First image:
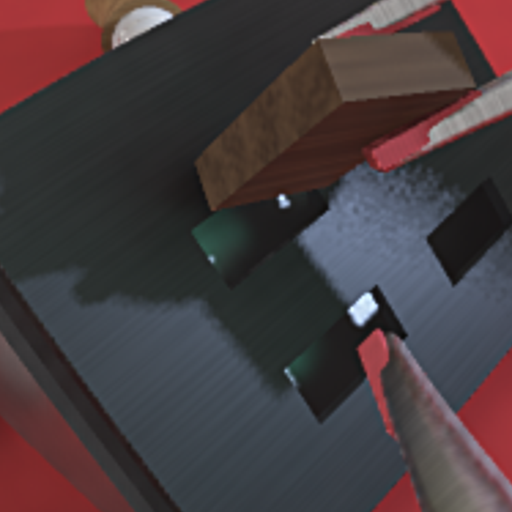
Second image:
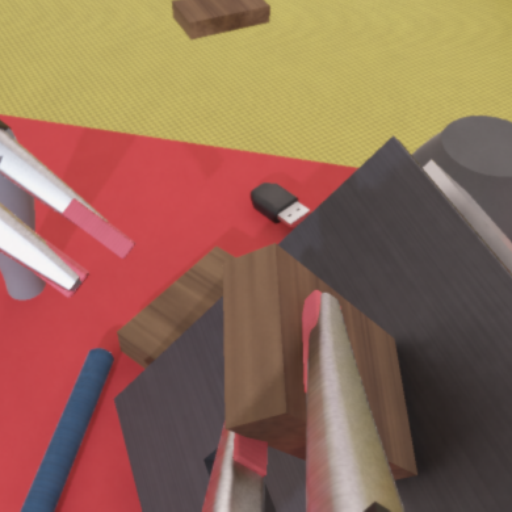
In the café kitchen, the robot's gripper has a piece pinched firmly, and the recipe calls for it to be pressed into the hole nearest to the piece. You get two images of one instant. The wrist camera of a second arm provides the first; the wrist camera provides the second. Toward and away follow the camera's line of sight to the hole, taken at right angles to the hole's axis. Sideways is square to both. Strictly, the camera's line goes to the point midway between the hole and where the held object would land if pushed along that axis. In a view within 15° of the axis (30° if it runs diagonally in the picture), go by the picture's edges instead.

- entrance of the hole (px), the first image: [264, 219]
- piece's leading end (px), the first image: [263, 174]
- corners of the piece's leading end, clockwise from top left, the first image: [194, 161], [310, 141], [327, 186], [211, 211]
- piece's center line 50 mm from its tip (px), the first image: [369, 89]
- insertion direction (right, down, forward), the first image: [-0.48, 0.08, 0.87]
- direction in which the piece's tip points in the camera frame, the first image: [-0.40, 0.18, 0.90]
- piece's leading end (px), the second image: [381, 408]
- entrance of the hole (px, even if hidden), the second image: [351, 415]
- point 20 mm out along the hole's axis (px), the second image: [309, 403]
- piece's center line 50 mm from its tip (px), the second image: [283, 349]
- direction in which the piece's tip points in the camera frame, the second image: [0.51, 0.47, 0.72]
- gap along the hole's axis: 3.0 mm
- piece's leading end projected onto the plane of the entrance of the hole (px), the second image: [387, 410]
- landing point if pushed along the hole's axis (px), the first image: [257, 177]

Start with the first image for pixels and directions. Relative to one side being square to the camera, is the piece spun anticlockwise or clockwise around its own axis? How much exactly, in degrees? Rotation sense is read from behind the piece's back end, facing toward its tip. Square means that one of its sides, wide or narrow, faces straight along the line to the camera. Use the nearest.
clockwise, 24°

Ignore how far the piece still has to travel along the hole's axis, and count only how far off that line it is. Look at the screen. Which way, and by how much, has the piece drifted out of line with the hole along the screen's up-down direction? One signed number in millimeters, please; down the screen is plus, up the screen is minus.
-10.7 mm

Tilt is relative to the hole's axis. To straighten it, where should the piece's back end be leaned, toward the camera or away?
It should be leaned away from the camera.

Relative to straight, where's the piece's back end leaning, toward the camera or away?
It's leaning toward the camera.

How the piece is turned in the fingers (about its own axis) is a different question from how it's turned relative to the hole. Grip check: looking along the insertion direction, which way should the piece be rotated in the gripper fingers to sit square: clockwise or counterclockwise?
Counterclockwise

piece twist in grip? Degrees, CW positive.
+21°

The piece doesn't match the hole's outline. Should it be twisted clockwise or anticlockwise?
anticlockwise

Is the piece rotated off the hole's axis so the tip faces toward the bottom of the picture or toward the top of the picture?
down

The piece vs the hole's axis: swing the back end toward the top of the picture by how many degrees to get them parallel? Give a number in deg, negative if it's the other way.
-7
